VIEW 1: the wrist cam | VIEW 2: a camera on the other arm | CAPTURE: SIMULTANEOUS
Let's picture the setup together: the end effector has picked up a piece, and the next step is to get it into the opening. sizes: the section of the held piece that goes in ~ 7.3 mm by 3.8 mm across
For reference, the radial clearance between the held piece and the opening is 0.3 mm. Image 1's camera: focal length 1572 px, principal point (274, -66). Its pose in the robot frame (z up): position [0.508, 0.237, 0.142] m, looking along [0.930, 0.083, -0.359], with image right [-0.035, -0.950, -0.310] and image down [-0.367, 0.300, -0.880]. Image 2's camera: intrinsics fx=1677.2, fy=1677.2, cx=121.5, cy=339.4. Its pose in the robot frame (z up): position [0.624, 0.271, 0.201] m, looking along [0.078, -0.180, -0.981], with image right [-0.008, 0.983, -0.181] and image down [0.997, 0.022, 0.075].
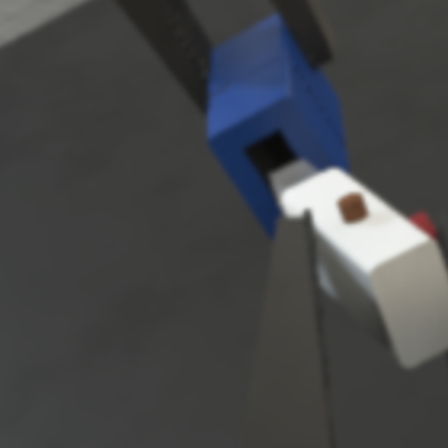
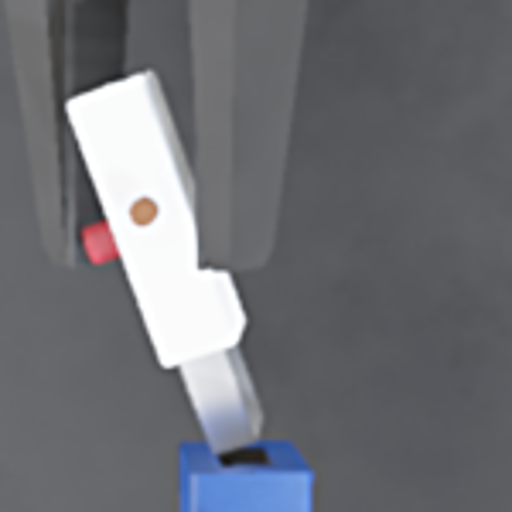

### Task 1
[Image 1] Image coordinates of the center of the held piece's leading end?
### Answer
(297, 199)

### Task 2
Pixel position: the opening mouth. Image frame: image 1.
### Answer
(280, 169)

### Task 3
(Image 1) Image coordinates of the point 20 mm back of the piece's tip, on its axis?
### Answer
(369, 261)

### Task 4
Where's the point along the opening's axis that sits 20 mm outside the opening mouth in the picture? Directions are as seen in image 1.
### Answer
(286, 274)

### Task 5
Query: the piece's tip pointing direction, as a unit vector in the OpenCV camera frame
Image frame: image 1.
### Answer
[-0.30, -0.11, 0.95]

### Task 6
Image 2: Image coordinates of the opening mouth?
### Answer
(243, 456)

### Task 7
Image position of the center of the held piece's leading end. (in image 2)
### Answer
(239, 436)

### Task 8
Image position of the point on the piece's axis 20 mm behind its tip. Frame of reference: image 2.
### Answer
(158, 214)

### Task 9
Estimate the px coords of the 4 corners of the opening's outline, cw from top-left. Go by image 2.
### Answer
(212, 447), (263, 447), (274, 466), (221, 466)

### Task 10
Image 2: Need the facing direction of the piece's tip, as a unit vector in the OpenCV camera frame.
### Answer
[0.35, 0.93, 0.16]

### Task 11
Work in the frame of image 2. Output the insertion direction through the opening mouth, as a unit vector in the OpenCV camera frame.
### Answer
[0.01, 0.99, 0.13]

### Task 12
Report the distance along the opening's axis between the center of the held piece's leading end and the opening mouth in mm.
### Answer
1.1 mm

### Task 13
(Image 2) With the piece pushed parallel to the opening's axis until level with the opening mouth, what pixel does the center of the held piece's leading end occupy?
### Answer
(239, 449)

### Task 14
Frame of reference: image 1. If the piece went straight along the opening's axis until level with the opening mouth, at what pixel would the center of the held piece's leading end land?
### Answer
(296, 194)

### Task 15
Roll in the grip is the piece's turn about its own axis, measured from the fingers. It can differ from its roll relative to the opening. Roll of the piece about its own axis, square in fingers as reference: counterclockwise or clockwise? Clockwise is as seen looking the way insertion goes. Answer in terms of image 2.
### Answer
Counterclockwise

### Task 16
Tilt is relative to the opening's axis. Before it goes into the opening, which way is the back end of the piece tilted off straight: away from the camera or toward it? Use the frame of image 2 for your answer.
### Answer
The back end is tilted 3° toward the camera.

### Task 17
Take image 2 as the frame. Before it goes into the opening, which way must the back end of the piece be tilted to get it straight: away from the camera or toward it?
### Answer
The back end must be tilted 3° away from the camera.

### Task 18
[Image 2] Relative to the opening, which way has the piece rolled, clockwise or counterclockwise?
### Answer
Clockwise

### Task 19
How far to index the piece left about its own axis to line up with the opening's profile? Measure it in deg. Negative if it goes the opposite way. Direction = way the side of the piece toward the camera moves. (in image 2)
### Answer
-11

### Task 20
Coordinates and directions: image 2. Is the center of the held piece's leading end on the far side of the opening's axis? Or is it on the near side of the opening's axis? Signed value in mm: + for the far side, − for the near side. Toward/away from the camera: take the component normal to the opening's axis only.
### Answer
3.2

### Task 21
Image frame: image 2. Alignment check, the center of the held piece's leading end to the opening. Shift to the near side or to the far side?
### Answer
Near side

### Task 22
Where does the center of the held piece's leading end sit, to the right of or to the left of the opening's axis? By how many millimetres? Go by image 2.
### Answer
0.3 mm left

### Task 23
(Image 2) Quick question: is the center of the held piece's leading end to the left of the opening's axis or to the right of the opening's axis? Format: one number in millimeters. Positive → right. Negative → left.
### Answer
-0.3
